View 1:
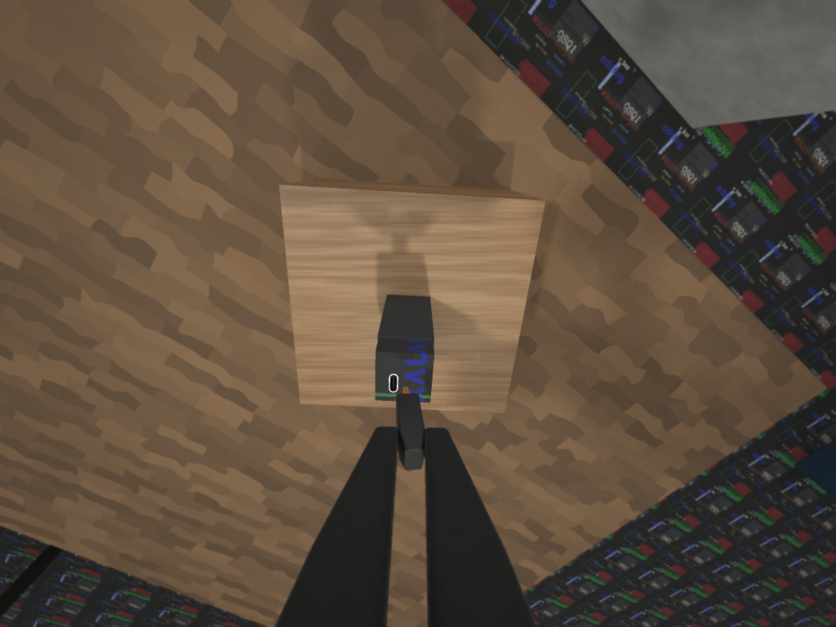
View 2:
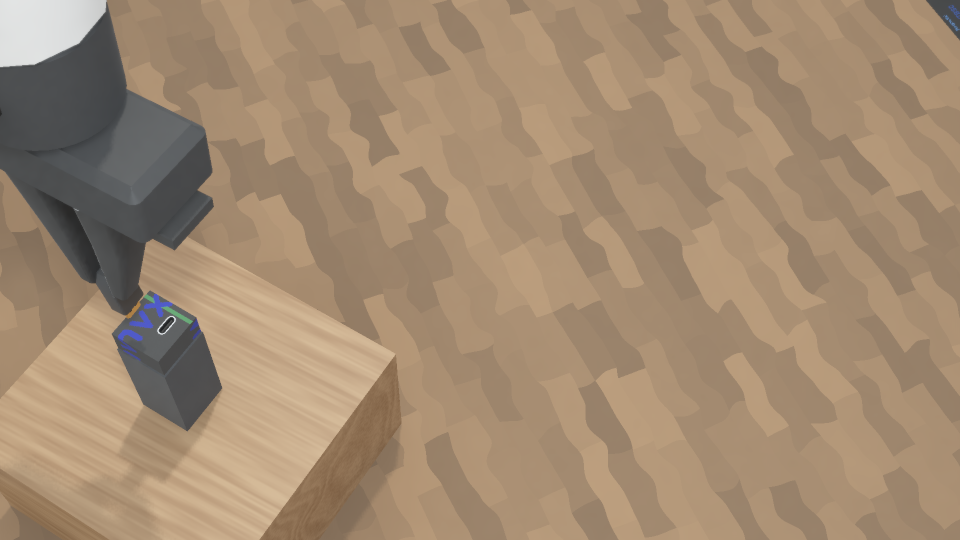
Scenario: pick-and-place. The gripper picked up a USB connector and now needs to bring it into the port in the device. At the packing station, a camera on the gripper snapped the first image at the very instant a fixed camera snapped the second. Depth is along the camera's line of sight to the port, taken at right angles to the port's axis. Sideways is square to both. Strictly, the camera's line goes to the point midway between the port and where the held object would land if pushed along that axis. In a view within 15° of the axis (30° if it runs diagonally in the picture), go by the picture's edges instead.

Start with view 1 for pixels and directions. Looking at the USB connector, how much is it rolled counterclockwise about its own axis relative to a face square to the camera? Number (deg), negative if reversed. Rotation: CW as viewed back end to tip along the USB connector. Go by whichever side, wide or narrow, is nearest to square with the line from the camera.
-7

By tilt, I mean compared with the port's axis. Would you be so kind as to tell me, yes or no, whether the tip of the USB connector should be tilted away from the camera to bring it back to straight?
No

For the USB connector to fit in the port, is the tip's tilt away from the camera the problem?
Yes

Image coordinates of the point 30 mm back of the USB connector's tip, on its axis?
[412, 453]

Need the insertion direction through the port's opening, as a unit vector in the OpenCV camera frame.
[0.00, -0.40, 0.92]

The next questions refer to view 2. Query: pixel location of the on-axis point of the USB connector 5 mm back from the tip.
[129, 304]

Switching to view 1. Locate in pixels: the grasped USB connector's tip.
[405, 395]

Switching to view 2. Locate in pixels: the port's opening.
[166, 325]

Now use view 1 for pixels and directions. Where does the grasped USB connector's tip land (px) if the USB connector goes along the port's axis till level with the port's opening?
[407, 367]

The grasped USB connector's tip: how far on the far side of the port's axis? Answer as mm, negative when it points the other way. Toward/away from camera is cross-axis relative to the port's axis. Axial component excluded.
-9

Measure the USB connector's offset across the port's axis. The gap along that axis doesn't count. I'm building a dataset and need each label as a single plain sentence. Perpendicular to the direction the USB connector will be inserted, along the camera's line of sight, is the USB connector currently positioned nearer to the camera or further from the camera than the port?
It is positioned nearer to the camera.

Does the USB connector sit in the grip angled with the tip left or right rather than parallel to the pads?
Left

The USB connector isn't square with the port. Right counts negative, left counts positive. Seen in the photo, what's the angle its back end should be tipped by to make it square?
6°

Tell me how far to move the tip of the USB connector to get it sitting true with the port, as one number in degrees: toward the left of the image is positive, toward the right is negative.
-6°

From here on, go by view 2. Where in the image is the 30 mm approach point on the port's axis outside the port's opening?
[152, 289]

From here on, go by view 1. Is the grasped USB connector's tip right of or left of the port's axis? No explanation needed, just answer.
Right

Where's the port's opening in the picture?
[393, 383]

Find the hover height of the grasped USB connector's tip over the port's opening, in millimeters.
20 mm

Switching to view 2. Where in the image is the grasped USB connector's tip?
[133, 310]

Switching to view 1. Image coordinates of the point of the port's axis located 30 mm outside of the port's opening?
[388, 431]

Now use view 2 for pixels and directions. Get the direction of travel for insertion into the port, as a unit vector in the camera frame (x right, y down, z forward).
[-0.02, 0.53, 0.85]

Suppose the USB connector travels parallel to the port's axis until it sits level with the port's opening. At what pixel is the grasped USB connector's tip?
[143, 333]

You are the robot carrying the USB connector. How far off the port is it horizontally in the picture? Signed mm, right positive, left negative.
-10 mm
